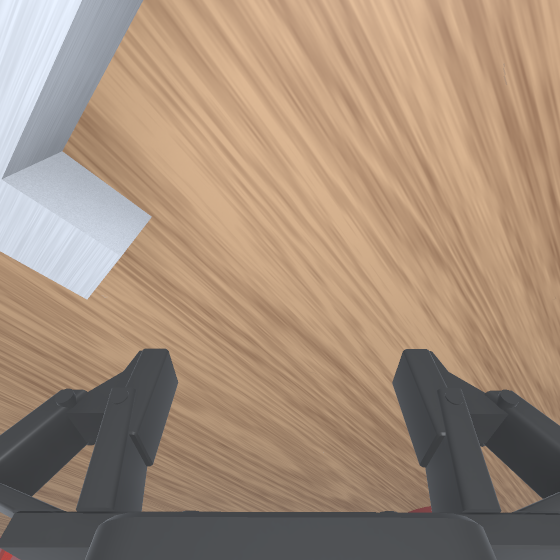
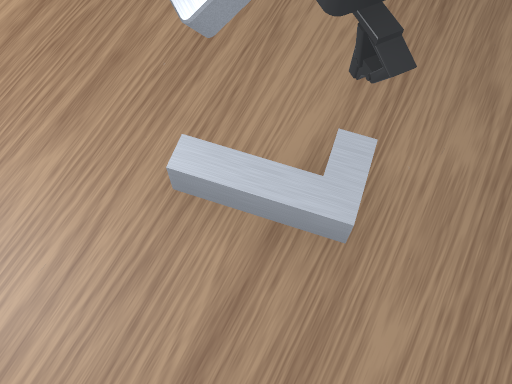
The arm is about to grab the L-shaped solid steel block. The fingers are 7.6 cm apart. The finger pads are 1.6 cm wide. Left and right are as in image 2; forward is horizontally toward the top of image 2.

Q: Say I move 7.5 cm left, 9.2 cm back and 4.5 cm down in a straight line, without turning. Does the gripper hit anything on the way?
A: Yes
